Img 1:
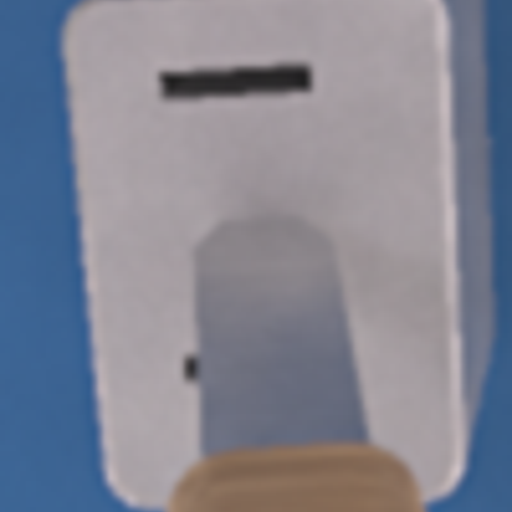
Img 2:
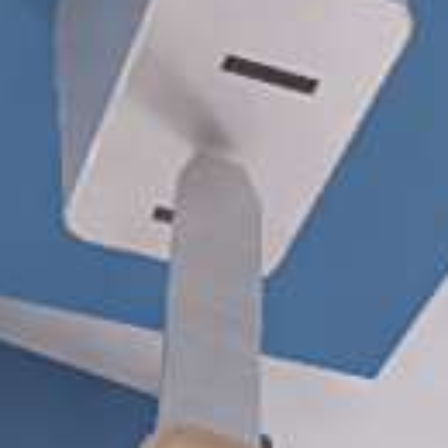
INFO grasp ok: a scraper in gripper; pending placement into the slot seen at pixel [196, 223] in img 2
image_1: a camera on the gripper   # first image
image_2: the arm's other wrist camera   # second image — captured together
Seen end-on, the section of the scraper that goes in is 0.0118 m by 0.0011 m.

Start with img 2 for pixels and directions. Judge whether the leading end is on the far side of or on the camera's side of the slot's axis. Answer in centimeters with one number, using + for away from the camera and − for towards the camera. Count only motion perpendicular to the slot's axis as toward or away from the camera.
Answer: -1.10
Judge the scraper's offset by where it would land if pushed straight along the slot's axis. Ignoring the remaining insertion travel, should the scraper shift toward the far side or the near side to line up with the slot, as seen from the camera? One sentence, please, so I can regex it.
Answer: It should shift toward the far side.
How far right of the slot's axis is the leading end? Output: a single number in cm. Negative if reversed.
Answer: 0.43
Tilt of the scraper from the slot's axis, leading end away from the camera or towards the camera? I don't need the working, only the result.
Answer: Away
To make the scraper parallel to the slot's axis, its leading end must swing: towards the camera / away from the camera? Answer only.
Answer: Towards
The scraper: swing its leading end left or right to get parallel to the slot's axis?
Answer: Left
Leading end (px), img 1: [260, 221]
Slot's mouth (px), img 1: [235, 82]
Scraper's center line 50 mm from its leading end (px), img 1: [285, 446]
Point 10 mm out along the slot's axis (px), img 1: [217, 102]
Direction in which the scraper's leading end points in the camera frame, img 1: [0.00, -0.51, 0.86]
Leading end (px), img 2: [220, 159]
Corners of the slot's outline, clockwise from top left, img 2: [156, 205], [242, 227], [235, 240], [150, 218]
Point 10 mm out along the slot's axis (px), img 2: [202, 273]
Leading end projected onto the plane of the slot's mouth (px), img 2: [220, 154]
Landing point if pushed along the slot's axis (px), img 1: [261, 218]
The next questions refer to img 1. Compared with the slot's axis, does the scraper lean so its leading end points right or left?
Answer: Left
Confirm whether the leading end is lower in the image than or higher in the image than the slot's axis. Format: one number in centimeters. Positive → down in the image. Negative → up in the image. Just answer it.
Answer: 1.15
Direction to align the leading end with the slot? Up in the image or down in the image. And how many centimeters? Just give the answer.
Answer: Up, 1.15 cm
